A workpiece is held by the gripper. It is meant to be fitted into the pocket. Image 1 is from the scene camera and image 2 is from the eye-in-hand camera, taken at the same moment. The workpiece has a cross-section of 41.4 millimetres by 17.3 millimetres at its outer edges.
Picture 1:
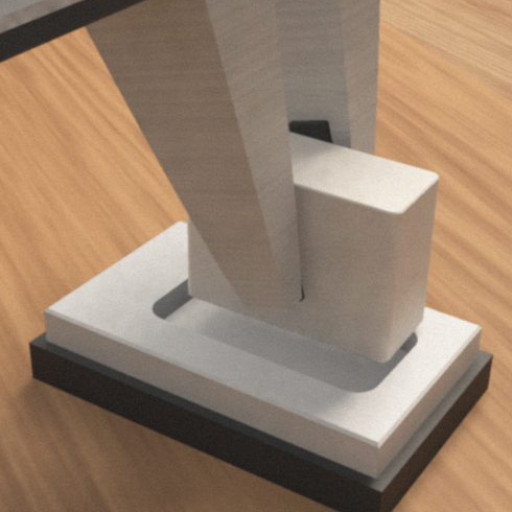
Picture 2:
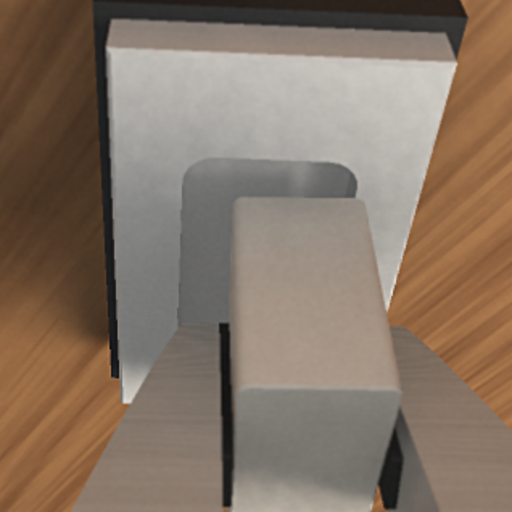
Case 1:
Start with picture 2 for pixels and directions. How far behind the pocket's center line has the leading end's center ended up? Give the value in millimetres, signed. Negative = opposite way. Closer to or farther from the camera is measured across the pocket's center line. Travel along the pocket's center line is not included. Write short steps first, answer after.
Picture 2: leading end at [288, 302], pocket at [257, 285]
Picture 1: leading end at [305, 306], pocket at [284, 322]
Let g be the gap along the axis, d the offset away from picture 2's camera, and s the offset to the right in picture 2
s ≈ 4.3 mm
In picture 2 it looks 2.7 mm out along the axis: 0.74 g + 0.68 d - 0.02 s = 2.7
In picture 1 it looks 3.1 mm out along the axis: 0.83 g - 0.22 d + 0.52 s = 3.1
Solving: g = 1.7 mm, d = 2.3 mm
Answer: 2.3
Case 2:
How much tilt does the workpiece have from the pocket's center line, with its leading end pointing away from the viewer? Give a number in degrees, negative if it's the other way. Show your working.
Leading end at [288, 302]
20 mm back along its center line: [297, 421]
If it were straight, that would be at [297, 421]
The difference has a component of 0.0 px away from the viewer
At about 4.49 px/mm, that's 0.0 / 4.49 = 0.0 mm
Its rear end leans asin(0.0 / 20) = 0° that way
Answer: 0
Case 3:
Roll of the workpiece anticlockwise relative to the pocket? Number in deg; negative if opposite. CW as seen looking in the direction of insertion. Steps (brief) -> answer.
Across its leading end, its midline runs from [228, 301] to [347, 303]
Matched to the pocket, that would run from [228, 300] to [347, 305]
So it's rolled about 2° anticlockwise
Answer: 2
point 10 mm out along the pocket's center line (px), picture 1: [285, 276]
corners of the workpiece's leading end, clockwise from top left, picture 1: [185, 295], [235, 255], [425, 318], [385, 365]
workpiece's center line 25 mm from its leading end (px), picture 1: [310, 187]
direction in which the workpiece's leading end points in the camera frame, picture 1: [-0.07, 0.85, 0.53]
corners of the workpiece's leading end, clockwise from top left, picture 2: [232, 195], [366, 197], [332, 389], [225, 387]
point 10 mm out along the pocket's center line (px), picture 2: [260, 339]
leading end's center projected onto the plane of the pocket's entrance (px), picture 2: [287, 294]
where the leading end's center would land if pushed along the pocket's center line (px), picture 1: [305, 314]
